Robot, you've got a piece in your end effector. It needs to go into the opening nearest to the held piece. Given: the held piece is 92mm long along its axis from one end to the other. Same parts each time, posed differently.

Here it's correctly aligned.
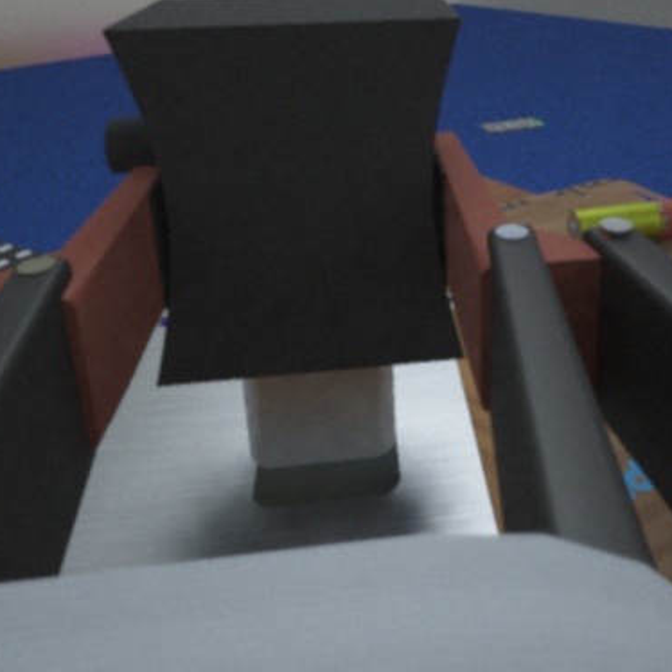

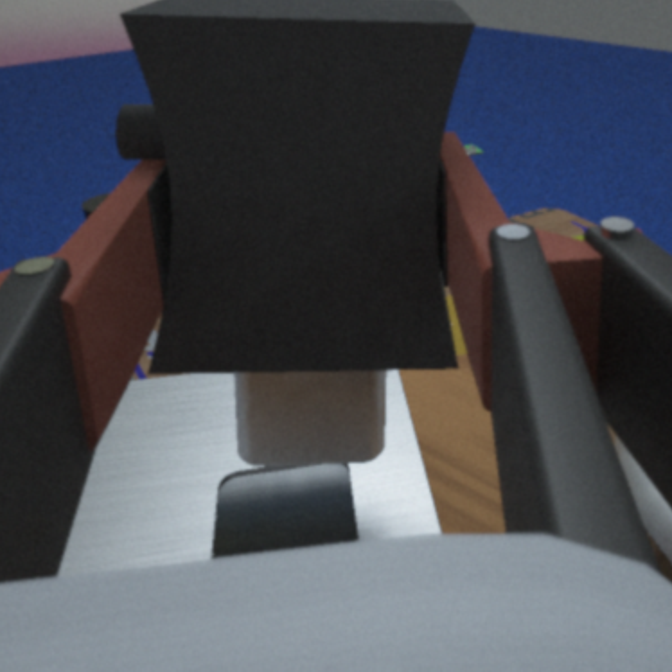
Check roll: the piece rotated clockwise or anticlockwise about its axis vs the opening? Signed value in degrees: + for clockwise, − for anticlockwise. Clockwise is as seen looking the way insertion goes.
7
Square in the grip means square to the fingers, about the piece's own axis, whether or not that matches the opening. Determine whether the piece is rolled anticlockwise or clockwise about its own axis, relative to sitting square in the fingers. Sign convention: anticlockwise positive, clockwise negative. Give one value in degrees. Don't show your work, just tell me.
-2
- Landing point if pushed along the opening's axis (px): (320, 506)

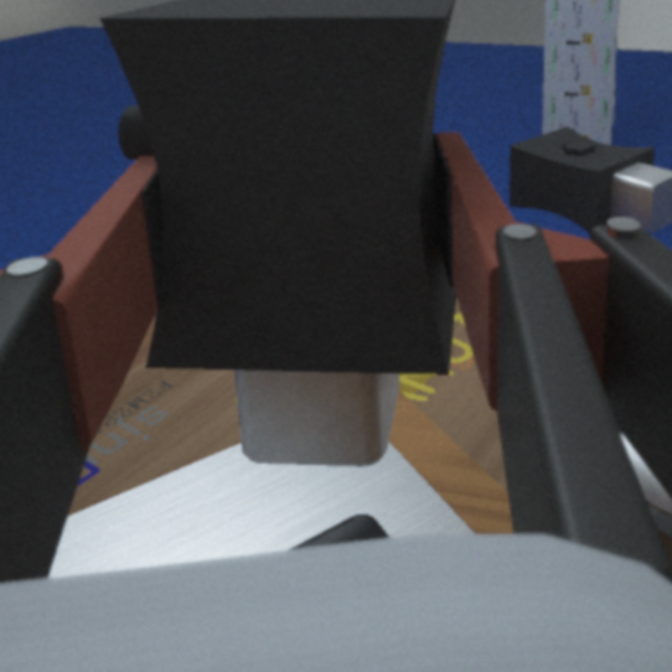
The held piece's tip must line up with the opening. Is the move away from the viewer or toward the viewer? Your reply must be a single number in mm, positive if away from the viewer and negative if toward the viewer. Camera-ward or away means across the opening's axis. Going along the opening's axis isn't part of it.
-1.8
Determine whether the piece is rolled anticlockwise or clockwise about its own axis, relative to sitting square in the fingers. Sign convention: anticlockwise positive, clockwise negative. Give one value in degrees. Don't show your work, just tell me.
-11
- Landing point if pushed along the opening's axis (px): (337, 573)

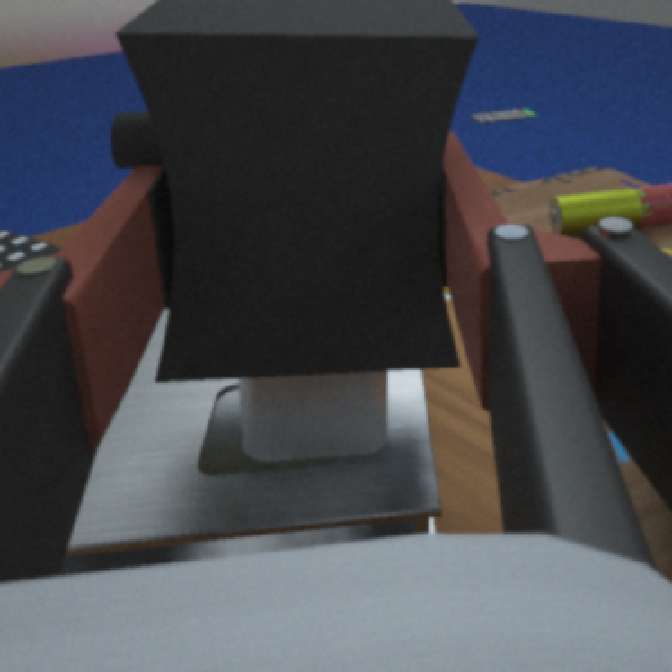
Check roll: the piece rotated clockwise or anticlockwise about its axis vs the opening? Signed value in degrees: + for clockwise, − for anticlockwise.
-1
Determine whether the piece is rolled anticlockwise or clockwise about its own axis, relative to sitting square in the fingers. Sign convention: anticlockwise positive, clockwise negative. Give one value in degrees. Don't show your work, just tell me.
0
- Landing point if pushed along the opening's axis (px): (318, 416)

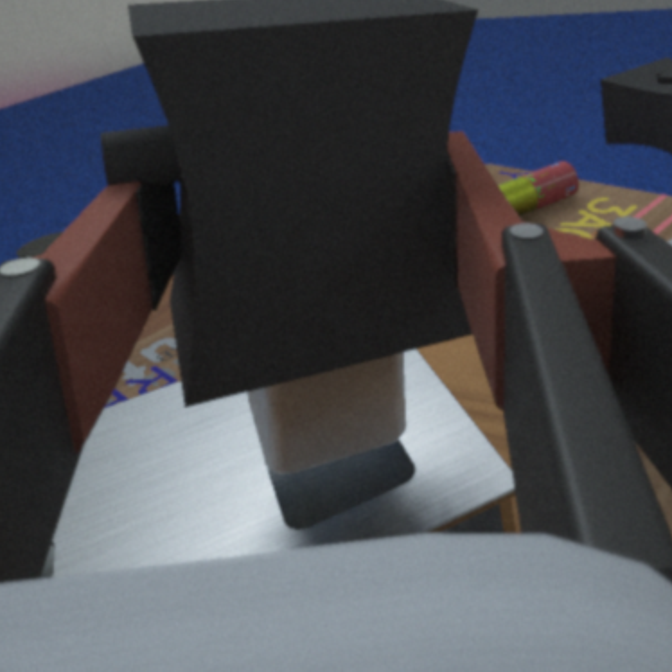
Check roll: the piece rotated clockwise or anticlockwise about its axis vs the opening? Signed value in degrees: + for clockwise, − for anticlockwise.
1
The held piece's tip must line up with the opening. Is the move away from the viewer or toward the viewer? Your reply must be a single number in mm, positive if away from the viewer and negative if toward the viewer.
6.6
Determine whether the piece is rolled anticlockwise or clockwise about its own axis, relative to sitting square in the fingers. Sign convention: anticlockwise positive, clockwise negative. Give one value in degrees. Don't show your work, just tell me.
16
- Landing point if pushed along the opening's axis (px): (340, 481)

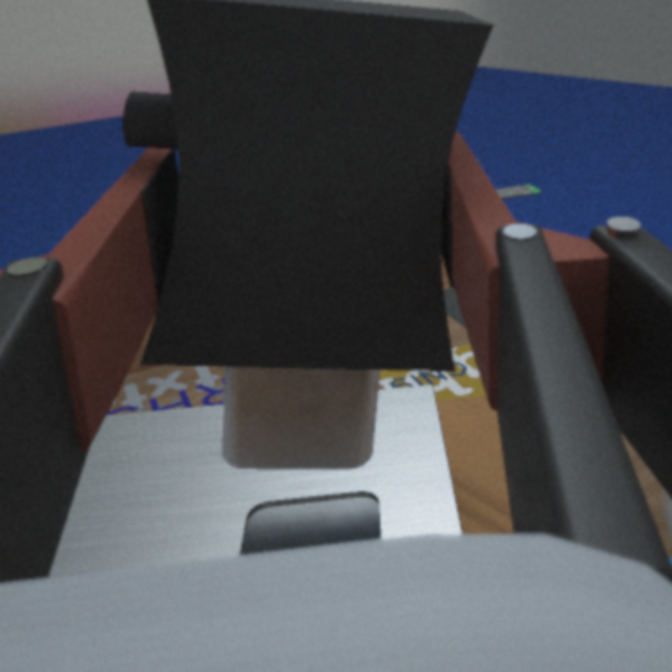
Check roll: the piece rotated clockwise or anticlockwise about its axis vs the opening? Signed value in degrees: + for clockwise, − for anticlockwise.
0
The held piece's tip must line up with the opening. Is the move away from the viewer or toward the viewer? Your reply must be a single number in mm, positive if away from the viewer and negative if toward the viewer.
-2.2
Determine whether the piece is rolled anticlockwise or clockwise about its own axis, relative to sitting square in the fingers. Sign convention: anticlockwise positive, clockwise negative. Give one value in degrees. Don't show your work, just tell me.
0
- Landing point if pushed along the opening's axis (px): (310, 536)

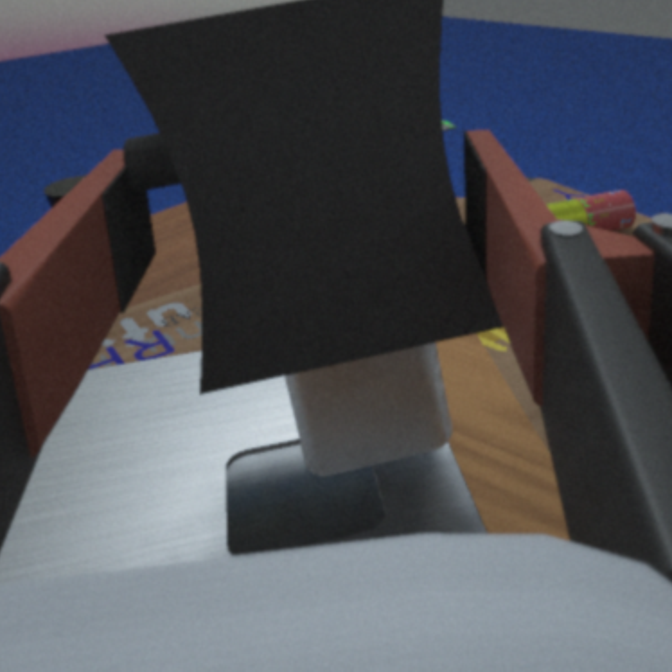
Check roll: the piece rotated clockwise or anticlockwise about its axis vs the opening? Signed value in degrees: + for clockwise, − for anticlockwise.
9
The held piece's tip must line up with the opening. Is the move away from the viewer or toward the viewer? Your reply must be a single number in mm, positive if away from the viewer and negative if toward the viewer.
-3.7
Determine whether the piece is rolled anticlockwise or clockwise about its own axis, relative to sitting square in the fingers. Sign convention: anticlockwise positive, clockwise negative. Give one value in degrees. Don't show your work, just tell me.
-1
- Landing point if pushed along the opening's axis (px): (381, 463)
